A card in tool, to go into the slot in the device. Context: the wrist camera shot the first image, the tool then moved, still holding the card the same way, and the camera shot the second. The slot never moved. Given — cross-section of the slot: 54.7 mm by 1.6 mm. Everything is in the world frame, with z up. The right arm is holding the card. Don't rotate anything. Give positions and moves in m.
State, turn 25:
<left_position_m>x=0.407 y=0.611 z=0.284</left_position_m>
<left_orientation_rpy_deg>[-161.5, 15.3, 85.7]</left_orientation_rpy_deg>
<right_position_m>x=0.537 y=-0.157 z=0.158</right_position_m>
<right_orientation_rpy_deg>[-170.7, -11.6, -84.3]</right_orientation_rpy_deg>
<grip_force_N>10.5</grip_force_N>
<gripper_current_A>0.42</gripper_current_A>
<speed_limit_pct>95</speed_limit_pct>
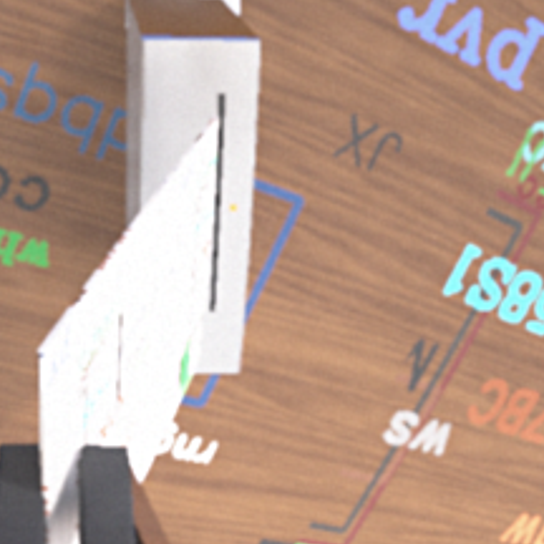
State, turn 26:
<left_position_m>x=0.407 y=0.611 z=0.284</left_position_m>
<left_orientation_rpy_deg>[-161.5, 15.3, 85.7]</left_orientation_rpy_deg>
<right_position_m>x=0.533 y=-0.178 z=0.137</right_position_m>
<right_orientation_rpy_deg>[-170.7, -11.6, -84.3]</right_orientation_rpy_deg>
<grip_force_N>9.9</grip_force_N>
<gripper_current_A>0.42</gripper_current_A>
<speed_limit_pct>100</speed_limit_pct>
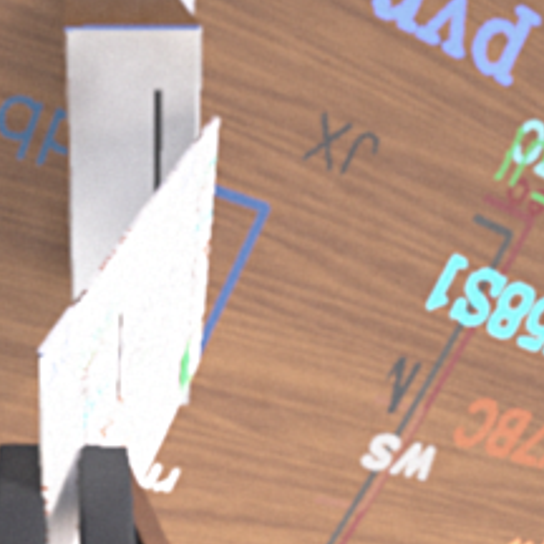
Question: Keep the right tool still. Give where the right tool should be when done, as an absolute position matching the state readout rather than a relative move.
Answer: x=0.533 y=-0.178 z=0.137
